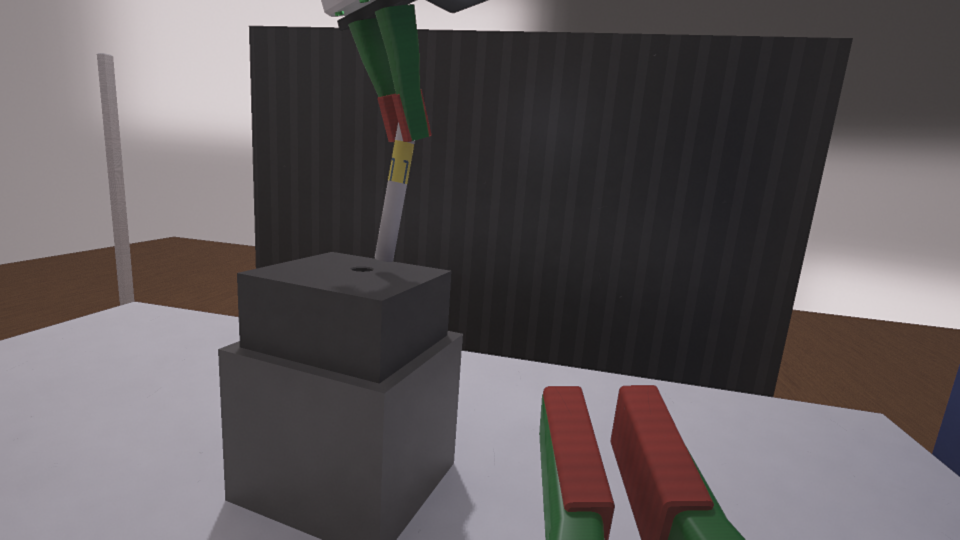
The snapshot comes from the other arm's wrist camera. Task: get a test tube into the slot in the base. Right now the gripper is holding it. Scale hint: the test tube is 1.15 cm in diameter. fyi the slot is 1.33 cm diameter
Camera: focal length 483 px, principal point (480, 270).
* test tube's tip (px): (383, 260)
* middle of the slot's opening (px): (362, 269)
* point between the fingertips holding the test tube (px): (409, 138)
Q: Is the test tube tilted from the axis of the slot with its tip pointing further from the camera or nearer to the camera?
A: nearer
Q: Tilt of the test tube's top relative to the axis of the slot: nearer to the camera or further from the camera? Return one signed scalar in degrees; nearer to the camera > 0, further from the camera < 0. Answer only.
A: -4
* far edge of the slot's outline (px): (362, 266)
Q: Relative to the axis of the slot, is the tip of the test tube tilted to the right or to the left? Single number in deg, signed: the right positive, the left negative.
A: -8
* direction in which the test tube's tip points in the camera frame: [-0.20, 0.97, 0.12]
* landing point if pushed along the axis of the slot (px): (383, 272)
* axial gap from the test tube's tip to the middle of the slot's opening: 0.008 m
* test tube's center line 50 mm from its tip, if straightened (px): (386, 178)
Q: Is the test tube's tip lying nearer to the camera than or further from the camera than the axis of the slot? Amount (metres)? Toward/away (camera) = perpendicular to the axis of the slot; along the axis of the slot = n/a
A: Hard to tell from this view: probably between 0.010 m nearer and 0.002 m further. A closer look or another angle would help.
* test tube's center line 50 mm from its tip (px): (398, 179)
